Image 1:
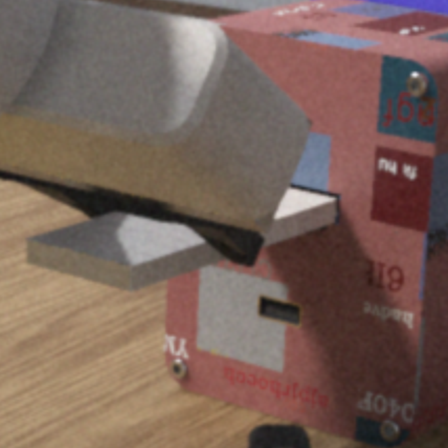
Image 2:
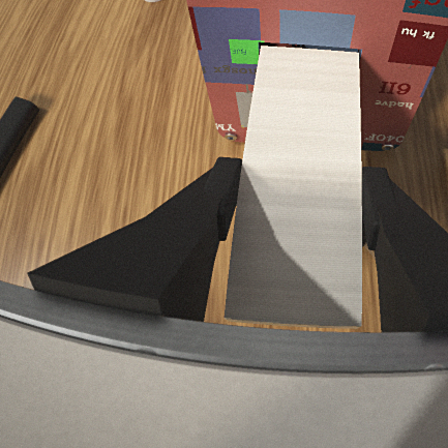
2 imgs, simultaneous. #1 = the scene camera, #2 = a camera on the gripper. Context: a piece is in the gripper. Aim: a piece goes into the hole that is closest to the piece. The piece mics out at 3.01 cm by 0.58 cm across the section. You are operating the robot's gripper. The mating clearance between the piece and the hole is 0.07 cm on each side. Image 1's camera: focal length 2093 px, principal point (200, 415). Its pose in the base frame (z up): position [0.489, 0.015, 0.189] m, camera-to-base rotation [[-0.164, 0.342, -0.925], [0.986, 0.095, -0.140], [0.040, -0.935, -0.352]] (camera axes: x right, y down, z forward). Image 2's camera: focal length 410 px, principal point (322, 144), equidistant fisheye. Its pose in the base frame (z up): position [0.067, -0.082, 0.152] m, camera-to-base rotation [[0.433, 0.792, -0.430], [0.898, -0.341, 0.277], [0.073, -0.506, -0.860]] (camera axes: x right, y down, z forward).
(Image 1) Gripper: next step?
It's lined up and straight, so guide it straight in.
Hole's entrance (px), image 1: (286, 197)
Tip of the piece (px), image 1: (285, 198)
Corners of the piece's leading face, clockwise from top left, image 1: (236, 176), (337, 198), (335, 222), (235, 199)
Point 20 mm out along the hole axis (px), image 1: (238, 212)
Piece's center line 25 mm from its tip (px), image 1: (225, 218)
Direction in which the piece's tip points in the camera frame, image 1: [0.60, -0.26, 0.76]
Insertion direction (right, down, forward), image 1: [0.60, -0.26, 0.75]
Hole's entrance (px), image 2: (309, 53)
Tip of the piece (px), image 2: (309, 54)
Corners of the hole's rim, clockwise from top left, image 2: (258, 42), (361, 49), (358, 65), (259, 58)
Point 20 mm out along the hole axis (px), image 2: (305, 105)
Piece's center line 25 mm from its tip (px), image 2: (304, 121)
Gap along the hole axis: 0.2 mm
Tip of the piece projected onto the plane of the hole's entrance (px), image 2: (309, 54)
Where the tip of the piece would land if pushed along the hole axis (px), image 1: (285, 198)
